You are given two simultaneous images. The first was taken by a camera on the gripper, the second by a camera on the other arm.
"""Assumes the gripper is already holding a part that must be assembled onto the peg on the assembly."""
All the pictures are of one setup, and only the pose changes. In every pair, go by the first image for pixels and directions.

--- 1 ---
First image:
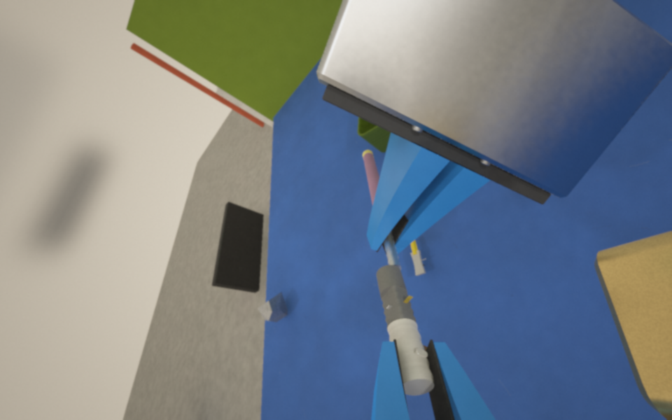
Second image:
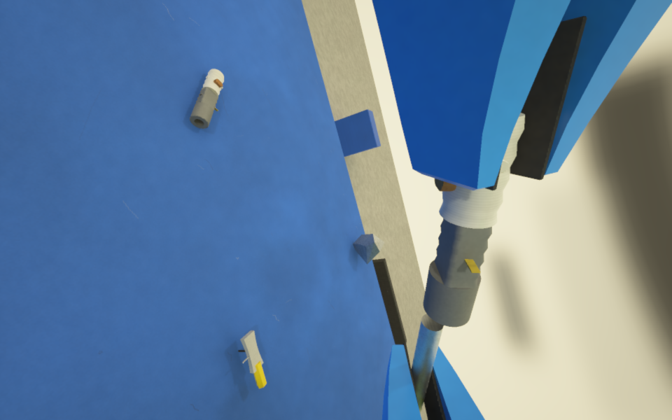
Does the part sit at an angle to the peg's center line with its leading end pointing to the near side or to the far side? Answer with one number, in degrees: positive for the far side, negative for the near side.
-1
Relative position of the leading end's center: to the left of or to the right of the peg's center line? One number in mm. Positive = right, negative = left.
-3.3
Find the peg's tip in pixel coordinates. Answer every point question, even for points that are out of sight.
(395, 268)
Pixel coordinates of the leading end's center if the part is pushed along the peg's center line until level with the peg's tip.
(387, 268)
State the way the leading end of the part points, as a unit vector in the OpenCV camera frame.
[-0.02, -0.53, 0.85]

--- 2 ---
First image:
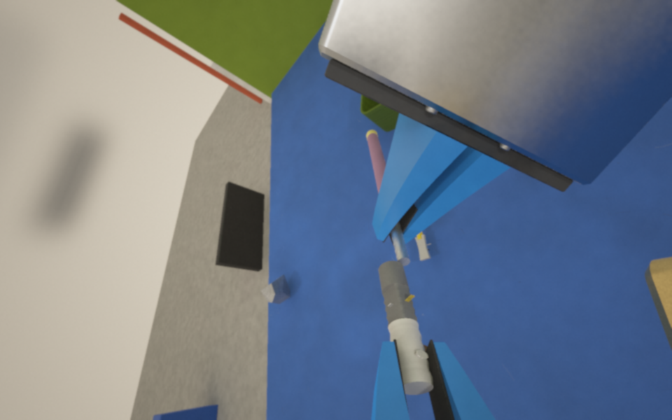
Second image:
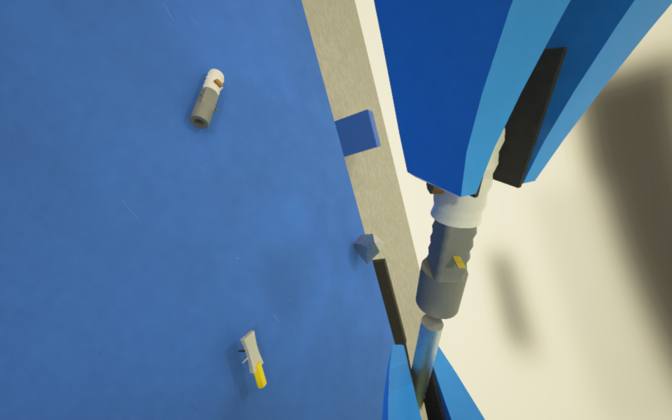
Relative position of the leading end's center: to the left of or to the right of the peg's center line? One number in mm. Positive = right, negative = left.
-5.8
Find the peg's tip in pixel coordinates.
(403, 261)
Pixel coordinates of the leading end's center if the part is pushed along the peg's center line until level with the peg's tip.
(390, 268)
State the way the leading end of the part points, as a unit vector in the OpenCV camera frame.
[0.00, -0.59, 0.81]

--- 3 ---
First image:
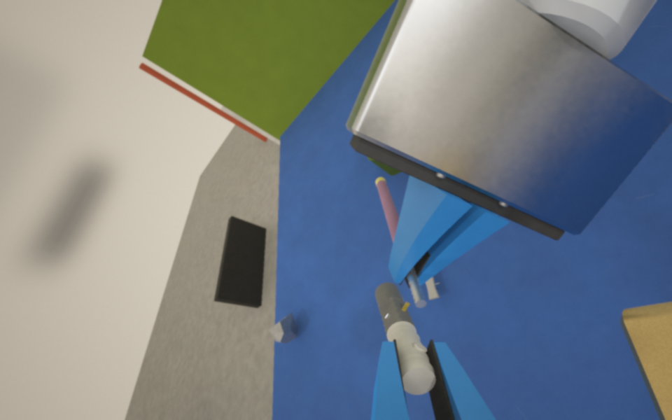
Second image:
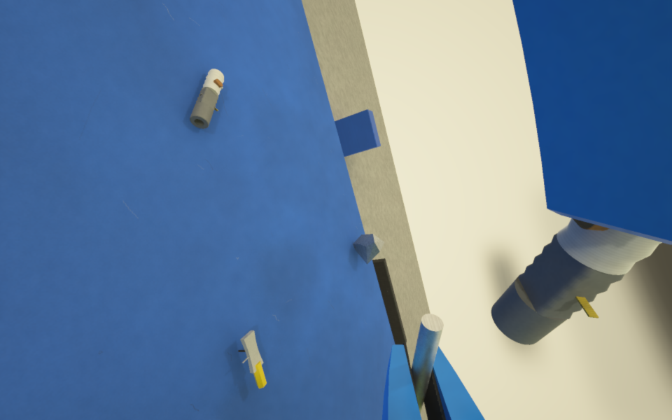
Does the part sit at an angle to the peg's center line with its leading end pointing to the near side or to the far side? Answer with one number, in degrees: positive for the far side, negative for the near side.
+13
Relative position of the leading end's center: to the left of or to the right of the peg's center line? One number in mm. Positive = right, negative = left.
-13.4
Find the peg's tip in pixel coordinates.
(420, 303)
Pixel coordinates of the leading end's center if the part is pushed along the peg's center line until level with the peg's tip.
(386, 290)
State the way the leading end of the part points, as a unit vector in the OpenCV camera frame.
[-0.02, -0.25, 0.97]

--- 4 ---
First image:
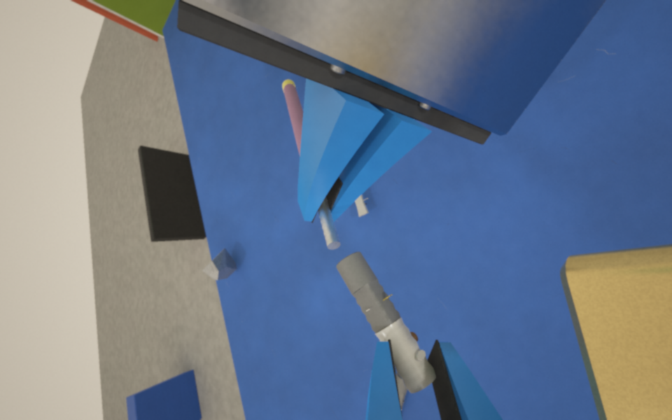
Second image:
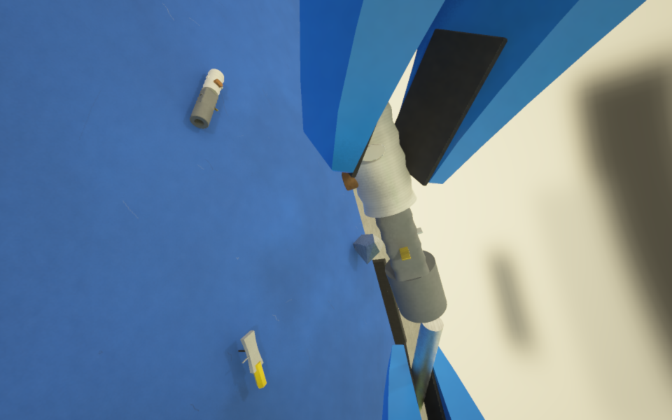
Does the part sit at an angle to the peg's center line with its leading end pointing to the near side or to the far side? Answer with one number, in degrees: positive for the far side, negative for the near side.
-16
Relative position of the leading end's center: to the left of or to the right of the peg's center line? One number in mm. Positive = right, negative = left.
+3.7
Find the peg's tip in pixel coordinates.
(333, 245)
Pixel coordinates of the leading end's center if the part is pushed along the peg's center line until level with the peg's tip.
(343, 244)
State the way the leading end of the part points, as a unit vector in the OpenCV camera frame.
[-0.50, -0.78, 0.38]

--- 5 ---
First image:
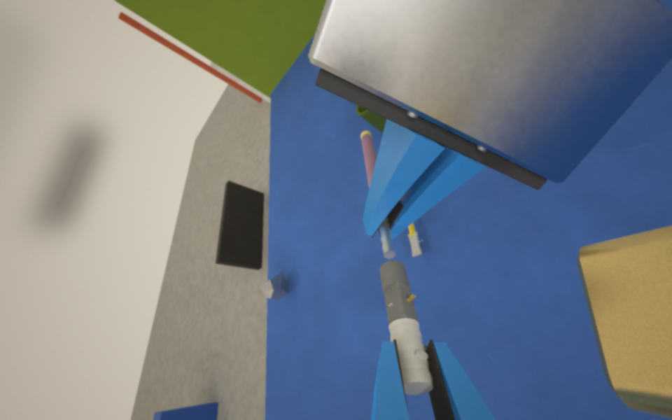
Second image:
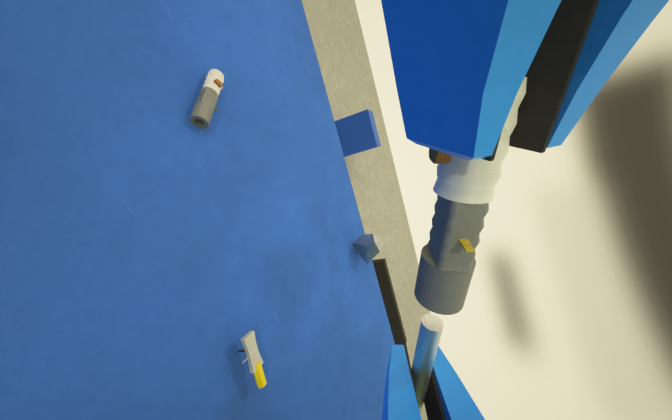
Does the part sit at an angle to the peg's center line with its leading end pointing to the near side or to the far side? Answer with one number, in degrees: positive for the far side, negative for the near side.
0
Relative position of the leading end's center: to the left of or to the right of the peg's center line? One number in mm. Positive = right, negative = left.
0.0
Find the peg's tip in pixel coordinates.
(389, 254)
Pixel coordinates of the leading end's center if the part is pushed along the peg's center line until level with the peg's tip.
(389, 254)
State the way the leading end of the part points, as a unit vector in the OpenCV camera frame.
[0.01, -0.60, 0.80]

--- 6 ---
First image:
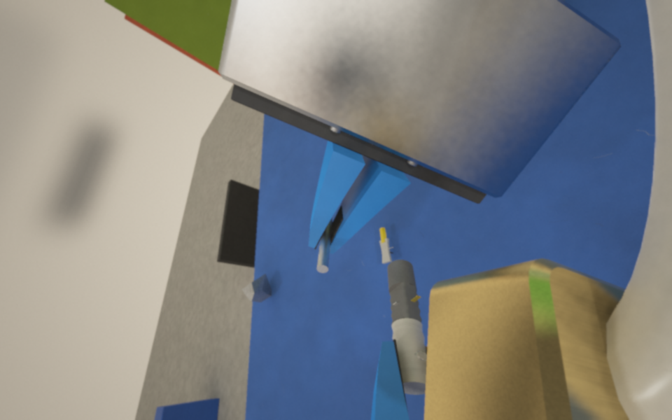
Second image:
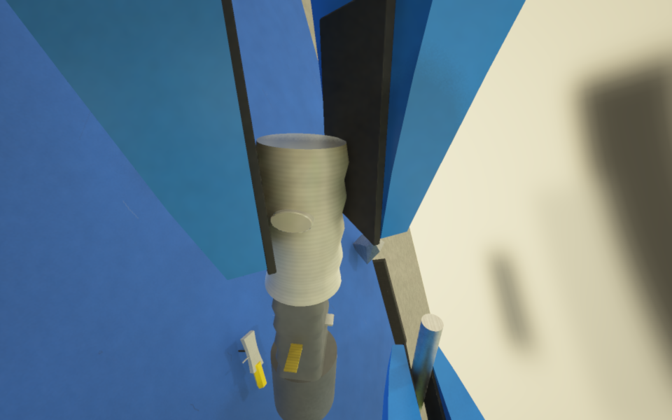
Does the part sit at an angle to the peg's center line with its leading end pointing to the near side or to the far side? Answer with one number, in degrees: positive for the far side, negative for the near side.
-1
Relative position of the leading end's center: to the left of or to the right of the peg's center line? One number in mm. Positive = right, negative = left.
+33.2
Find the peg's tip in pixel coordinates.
(322, 269)
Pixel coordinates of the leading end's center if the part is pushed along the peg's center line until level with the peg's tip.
(399, 263)
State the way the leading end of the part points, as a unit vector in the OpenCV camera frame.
[0.09, -0.61, 0.79]
